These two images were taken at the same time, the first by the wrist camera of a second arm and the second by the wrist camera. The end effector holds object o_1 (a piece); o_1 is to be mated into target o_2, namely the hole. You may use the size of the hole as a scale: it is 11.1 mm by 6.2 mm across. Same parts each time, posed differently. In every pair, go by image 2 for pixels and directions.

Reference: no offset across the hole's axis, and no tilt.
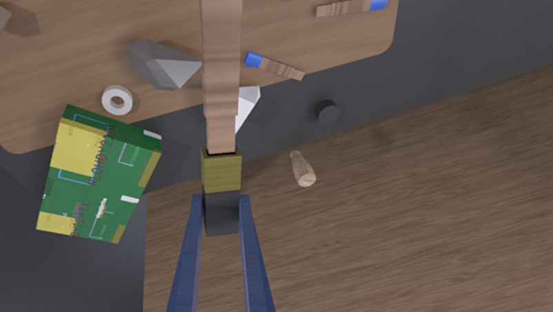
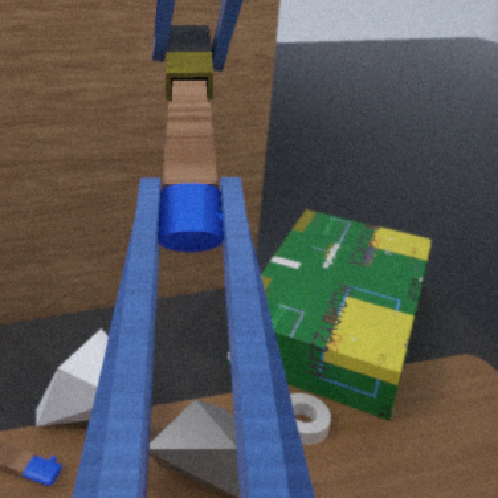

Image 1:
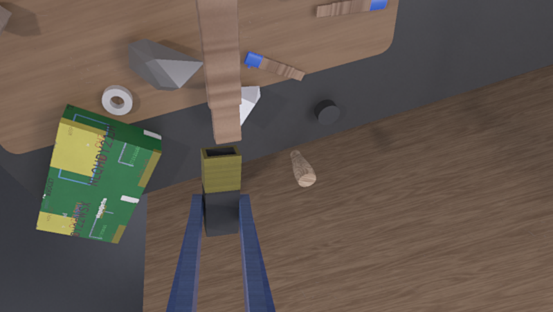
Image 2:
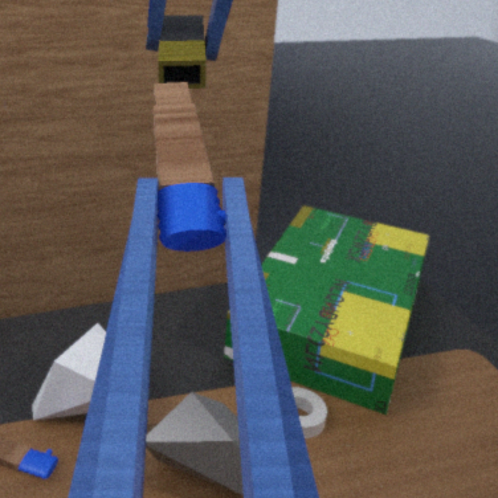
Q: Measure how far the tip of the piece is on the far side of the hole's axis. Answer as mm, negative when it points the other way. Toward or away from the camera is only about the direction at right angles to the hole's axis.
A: 4
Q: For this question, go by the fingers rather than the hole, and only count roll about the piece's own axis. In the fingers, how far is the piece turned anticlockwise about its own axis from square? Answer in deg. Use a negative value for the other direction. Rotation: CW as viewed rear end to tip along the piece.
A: 0
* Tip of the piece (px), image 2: (170, 89)
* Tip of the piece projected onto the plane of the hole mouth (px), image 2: (171, 85)
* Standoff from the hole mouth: 3 mm

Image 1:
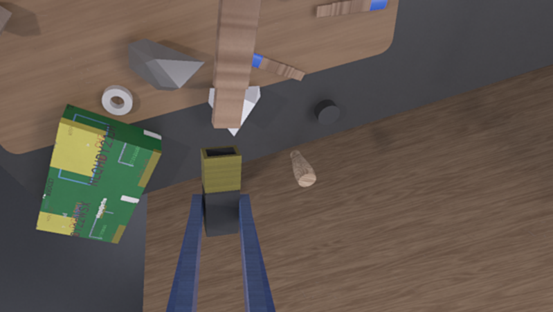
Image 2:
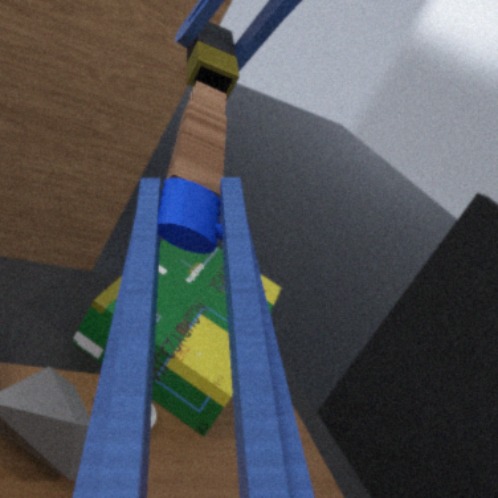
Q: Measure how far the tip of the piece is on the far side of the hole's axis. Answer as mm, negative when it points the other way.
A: -1
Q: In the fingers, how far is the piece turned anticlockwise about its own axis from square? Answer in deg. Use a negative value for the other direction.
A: -25
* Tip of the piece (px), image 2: (208, 93)
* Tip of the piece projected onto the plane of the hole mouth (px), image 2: (207, 78)
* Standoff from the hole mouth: 10 mm

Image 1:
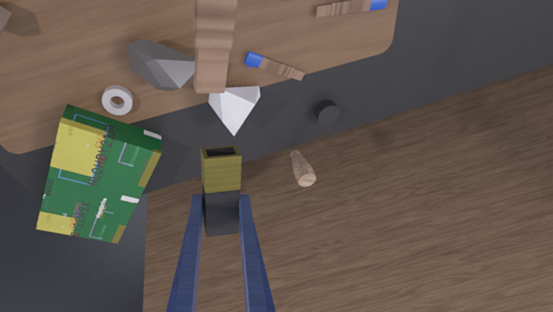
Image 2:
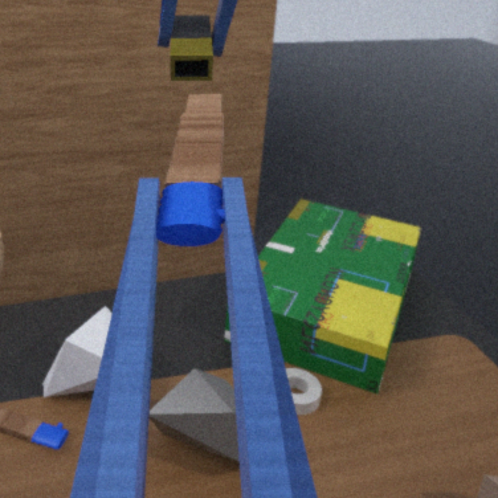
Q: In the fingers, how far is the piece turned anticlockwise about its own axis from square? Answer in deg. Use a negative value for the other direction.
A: 2
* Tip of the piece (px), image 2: (205, 101)
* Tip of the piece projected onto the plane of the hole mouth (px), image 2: (203, 68)
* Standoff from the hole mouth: 24 mm

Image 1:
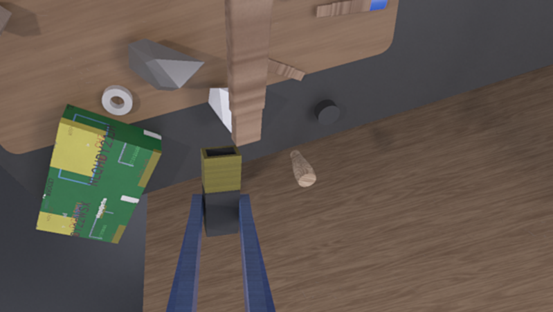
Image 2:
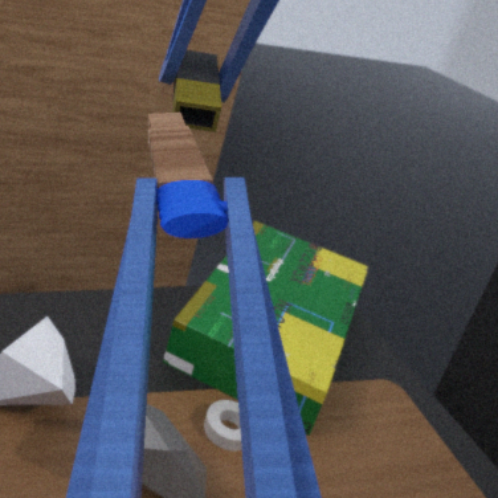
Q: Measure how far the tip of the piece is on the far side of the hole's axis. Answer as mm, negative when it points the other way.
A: -1
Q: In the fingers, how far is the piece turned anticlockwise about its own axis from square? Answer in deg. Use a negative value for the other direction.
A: 0
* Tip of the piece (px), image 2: (164, 120)
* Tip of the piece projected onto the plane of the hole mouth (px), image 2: (164, 113)
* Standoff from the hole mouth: 4 mm
